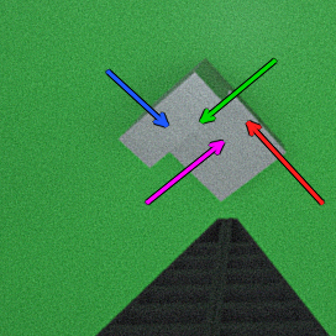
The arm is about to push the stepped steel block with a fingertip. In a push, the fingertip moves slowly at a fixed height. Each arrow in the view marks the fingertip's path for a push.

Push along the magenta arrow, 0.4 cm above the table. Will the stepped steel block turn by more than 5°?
Yes.

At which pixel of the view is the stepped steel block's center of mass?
(199, 124)

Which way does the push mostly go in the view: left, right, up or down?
right
